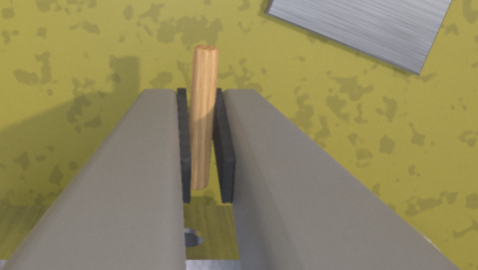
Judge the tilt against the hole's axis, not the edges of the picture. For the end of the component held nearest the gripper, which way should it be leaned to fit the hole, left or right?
left
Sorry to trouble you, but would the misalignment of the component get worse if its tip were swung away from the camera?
Yes
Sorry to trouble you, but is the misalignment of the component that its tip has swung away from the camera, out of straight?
Yes
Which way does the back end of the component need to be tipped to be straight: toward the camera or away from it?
The back end needs to be tipped away from the camera.
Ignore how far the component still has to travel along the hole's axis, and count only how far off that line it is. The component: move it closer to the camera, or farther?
Closer
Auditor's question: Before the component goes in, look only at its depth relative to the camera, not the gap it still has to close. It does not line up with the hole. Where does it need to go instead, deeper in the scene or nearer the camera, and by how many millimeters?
Nearer the camera, 4 mm
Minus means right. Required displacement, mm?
2 mm
